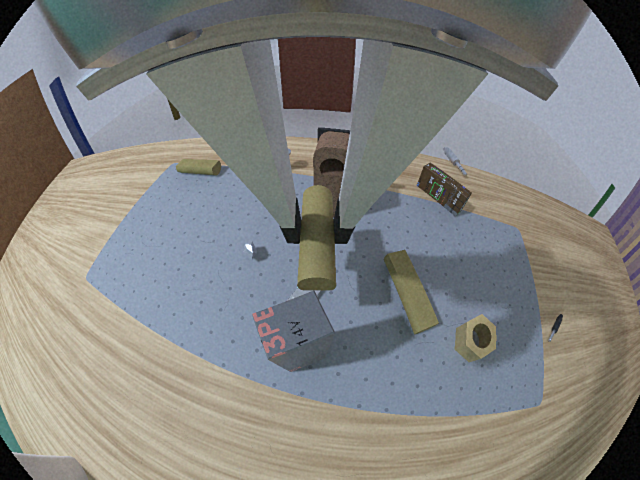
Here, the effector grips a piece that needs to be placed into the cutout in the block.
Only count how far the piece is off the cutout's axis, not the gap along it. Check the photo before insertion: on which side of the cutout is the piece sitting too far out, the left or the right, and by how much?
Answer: The left, 6.5 mm
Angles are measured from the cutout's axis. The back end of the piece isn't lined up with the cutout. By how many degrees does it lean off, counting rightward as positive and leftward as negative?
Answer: +9°
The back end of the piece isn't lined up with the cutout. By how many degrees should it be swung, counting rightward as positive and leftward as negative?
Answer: -9°
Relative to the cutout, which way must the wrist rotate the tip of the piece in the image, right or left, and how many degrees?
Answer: Right, 9 degrees
